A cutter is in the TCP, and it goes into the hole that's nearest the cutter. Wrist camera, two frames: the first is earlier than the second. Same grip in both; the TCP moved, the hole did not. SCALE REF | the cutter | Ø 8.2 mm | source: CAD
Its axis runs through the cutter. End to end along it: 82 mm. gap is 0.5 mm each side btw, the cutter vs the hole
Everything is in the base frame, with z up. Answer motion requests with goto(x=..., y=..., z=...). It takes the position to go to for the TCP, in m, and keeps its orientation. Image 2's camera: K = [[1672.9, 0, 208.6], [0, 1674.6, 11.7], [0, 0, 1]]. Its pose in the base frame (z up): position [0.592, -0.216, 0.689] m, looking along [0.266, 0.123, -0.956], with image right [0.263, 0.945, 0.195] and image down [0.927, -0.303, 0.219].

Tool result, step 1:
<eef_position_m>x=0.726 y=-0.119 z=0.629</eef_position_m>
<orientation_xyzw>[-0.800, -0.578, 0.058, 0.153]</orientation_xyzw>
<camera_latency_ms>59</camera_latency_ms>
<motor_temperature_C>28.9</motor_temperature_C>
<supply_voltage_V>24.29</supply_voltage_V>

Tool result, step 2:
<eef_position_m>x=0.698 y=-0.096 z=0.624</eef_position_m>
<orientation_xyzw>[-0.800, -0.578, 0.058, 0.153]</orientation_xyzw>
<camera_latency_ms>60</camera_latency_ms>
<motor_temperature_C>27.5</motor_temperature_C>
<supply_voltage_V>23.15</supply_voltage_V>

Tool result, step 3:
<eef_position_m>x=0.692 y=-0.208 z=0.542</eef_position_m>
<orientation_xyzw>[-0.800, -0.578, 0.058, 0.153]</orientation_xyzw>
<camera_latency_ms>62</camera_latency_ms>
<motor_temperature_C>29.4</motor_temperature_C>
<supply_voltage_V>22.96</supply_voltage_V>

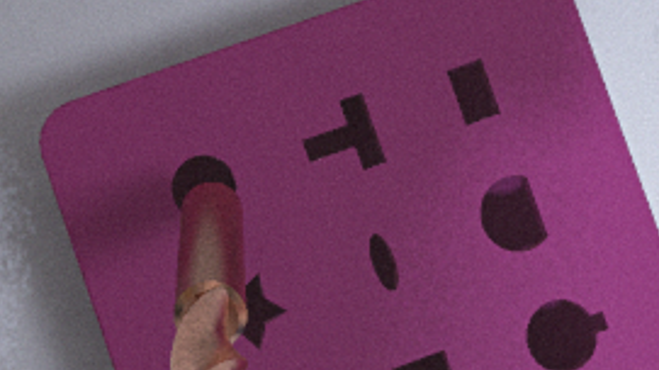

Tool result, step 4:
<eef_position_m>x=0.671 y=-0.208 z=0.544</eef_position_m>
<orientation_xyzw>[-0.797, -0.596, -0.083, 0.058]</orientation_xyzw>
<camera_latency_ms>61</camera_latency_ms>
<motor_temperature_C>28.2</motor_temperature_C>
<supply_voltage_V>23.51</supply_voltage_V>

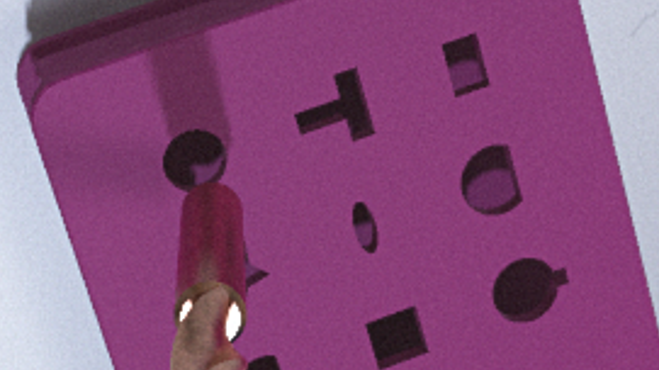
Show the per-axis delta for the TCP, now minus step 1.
x=-0.055 y=-0.089 z=-0.085
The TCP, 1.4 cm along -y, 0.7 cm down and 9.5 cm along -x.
goto(x=0.576, y=-0.222, z=0.537)
